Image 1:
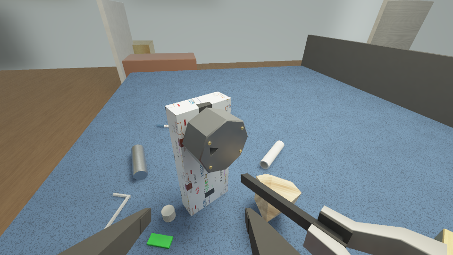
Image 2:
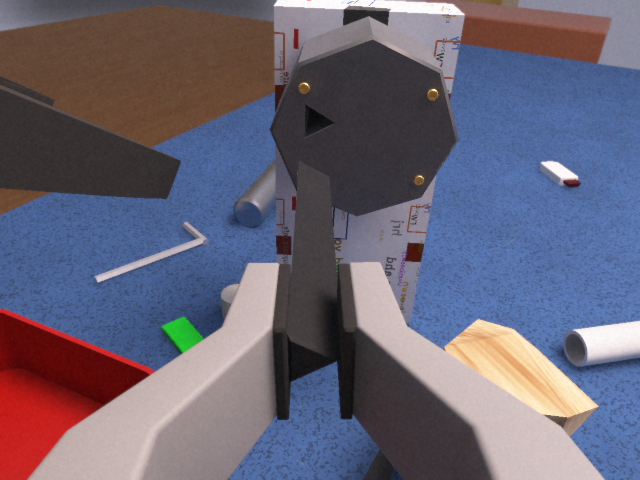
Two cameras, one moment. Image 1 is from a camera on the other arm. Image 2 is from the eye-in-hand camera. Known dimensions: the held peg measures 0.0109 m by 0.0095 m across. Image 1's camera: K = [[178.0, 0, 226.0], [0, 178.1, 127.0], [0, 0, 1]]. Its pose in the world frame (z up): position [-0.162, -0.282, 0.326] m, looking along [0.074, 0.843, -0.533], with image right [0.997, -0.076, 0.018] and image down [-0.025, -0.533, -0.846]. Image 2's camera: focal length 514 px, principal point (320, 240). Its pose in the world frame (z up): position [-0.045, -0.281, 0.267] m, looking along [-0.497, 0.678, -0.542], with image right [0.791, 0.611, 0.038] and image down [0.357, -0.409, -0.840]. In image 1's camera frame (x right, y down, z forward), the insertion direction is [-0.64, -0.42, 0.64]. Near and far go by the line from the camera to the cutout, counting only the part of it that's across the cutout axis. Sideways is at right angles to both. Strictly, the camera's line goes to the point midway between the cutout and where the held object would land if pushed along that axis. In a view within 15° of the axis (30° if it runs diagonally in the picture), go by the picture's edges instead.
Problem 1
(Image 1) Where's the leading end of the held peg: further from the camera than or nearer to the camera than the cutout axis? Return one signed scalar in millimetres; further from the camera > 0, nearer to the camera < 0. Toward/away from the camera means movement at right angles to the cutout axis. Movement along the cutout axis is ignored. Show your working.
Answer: Image 1: leading end at (242, 176), cutout at (212, 151)
Image 2: leading end at (309, 176), cutout at (314, 122)
Let g be the gap along the axis, d the offset away from image 1's camera, and s the offset downward in image 1
s ≈ -0.2 mm
In image 1 it looks 37.4 mm out along the axis: 0.78 g + 0.63 d = 37.4
In image 2 it looks 0.6 mm across the axis (right is positive): 0.65 d - 0.76 s = 0.6
Solving: g = 47.4 mm, d = 0.7 mm
=> 0.7

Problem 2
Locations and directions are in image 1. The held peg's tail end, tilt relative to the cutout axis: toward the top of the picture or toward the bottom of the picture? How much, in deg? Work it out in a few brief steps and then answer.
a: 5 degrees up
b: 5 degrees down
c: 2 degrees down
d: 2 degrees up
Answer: Leading end at (242, 176)
50 mm back along its center line: (290, 209)
If it were straight, that would be at (287, 214)
The difference has a component of 5.6 px toward the top of the picture
At about 1.31 px/mm, that's 5.6 / 1.31 = 4.3 mm
Its tail end leans asin(4.3 / 50) = 5° that way, so its leading end points toward the bottom of the picture
=> a

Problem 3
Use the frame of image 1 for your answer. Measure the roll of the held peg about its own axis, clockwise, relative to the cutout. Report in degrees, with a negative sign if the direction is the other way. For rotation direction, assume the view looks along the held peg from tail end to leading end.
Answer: -2
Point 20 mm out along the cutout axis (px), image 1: (224, 160)
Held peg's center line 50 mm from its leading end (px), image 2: (308, 256)
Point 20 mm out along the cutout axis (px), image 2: (312, 141)
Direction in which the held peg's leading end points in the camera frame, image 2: [-0.01, -0.48, 0.88]
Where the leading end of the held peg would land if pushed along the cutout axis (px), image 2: (316, 123)
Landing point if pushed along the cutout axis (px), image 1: (213, 151)

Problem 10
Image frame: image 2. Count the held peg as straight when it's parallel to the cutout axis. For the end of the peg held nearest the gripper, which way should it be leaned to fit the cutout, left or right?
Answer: left

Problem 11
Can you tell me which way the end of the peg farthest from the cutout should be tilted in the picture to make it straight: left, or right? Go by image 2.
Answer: Left
